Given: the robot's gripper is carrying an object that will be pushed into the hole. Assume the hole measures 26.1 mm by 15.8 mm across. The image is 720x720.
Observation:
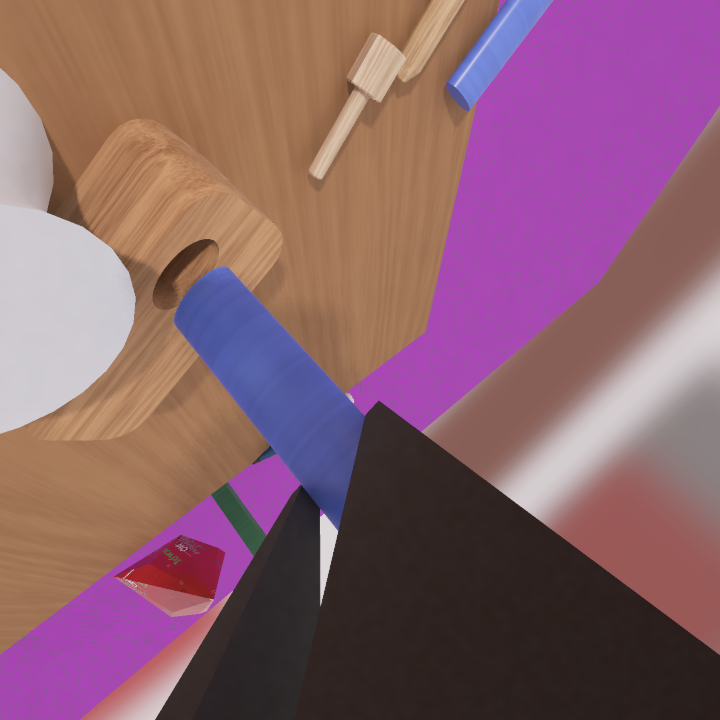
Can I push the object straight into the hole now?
Yes. It's lined up and straight, so push it straight in.
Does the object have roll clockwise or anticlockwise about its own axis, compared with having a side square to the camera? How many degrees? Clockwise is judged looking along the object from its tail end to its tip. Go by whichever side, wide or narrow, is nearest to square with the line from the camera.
20 deg anticlockwise
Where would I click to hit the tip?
(202, 298)
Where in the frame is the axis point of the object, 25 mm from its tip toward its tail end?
(253, 356)
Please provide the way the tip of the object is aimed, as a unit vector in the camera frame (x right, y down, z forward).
[-0.64, -0.67, 0.37]
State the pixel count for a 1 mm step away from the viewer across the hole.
2.5
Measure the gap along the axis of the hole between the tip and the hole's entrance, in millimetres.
9.5
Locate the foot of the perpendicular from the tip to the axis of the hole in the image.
(203, 295)
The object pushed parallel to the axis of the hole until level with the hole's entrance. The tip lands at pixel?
(185, 277)
